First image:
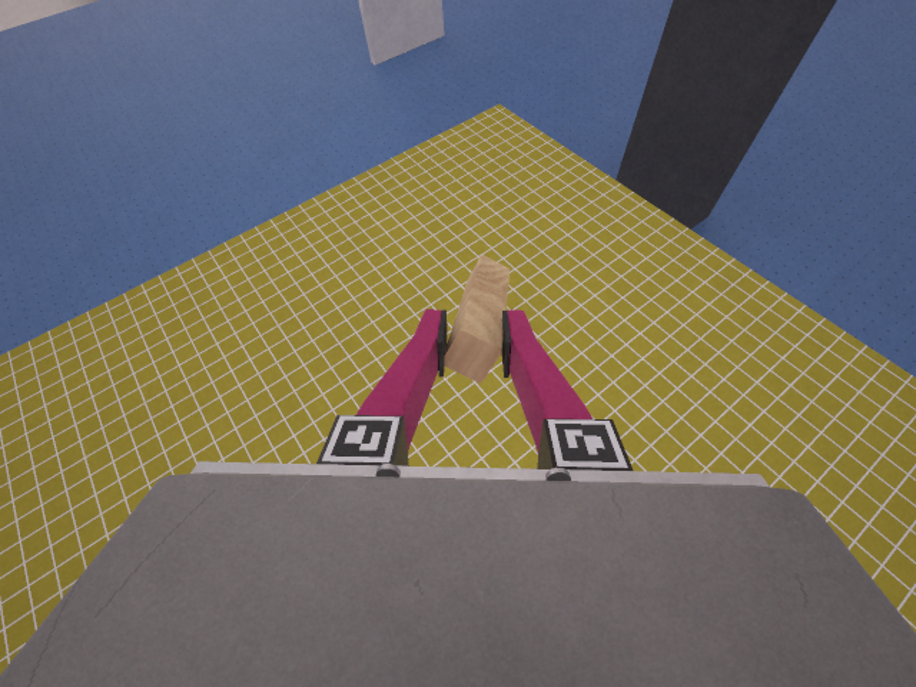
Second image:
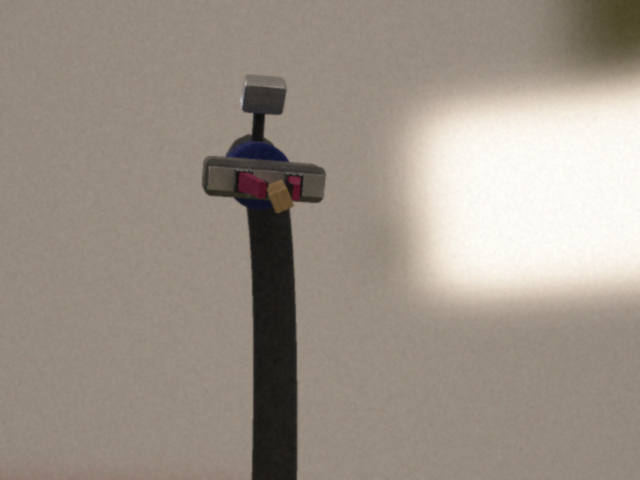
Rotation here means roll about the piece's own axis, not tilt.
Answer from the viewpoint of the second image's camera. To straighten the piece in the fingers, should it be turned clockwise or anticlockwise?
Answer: Clockwise

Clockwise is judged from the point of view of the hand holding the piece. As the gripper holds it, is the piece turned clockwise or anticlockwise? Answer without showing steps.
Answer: Clockwise

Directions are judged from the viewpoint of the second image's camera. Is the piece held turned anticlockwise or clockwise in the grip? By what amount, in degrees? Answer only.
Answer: Anticlockwise, 27.0 deg
